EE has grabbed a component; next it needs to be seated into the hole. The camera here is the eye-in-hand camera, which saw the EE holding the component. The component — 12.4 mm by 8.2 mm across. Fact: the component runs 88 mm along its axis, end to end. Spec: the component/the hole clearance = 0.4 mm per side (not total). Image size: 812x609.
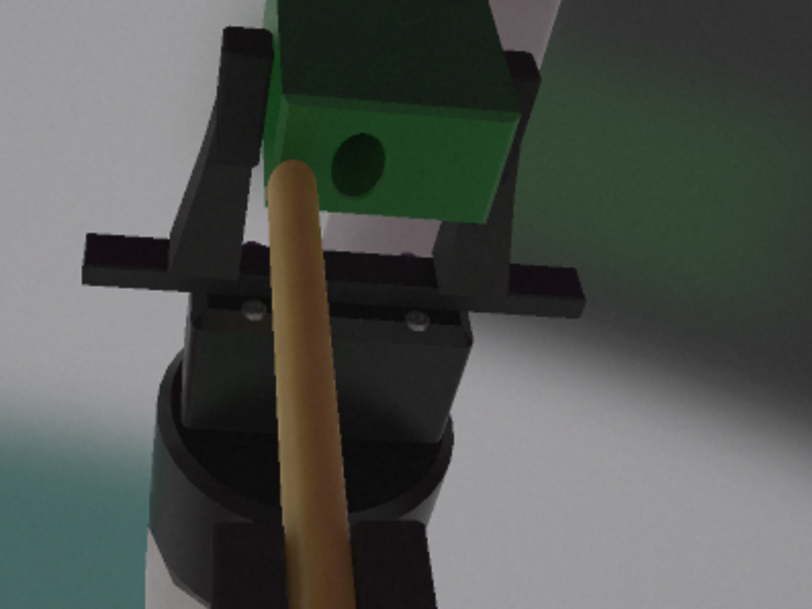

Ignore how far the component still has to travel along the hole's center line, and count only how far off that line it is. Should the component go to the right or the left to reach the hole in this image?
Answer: The right
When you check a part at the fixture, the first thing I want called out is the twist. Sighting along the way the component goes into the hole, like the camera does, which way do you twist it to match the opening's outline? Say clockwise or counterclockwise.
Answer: clockwise
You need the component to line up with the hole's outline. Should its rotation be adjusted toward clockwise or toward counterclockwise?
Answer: It should be adjusted toward clockwise.
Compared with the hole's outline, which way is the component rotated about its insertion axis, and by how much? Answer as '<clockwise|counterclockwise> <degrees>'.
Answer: counterclockwise 6
